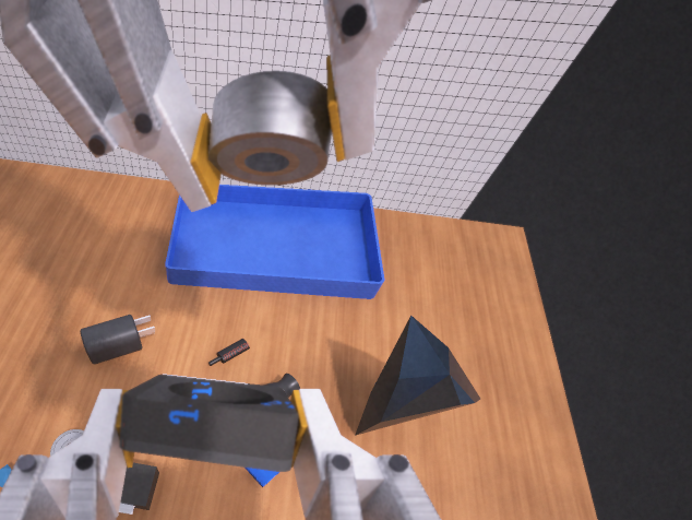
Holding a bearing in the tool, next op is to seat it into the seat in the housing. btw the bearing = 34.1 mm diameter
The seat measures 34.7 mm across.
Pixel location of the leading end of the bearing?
[266, 162]
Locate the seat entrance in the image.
[220, 392]
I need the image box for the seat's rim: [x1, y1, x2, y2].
[168, 382, 274, 404]
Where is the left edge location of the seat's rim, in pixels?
[169, 386]
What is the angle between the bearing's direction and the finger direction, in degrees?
58 deg
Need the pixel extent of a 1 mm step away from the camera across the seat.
0.5
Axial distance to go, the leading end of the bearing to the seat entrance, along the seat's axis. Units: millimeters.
69.1 mm
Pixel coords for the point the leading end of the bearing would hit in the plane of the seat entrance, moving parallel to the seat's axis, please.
[239, 395]
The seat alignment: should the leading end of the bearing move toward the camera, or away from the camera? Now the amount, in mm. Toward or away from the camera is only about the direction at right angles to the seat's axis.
away, 2.1 mm
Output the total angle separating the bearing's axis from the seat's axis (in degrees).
0 deg
